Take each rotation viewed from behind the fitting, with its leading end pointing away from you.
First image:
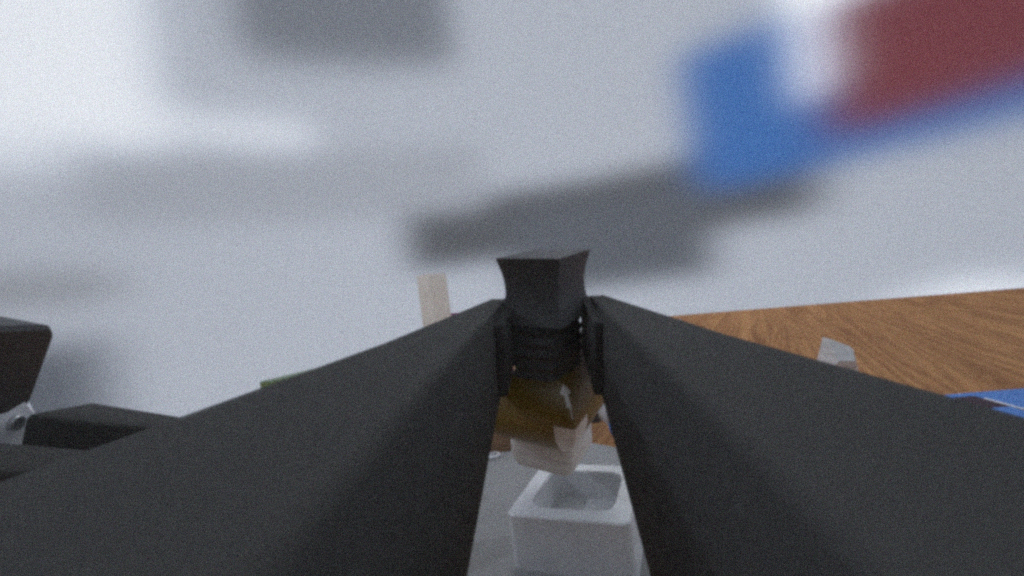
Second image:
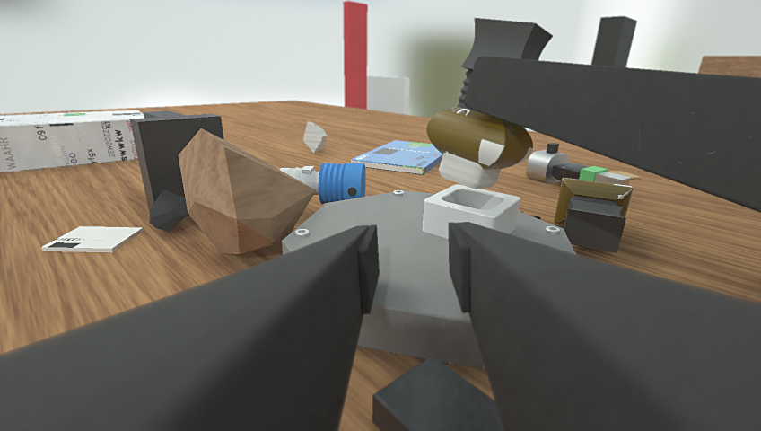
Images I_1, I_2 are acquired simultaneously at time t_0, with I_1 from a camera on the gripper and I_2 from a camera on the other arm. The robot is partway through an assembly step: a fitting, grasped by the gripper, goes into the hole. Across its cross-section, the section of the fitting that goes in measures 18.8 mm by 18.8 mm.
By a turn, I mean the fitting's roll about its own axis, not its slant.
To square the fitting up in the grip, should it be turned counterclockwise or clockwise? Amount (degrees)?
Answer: Counterclockwise, 24°

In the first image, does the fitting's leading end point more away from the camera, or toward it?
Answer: Away

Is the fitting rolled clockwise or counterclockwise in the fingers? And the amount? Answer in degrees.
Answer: Clockwise, 24°
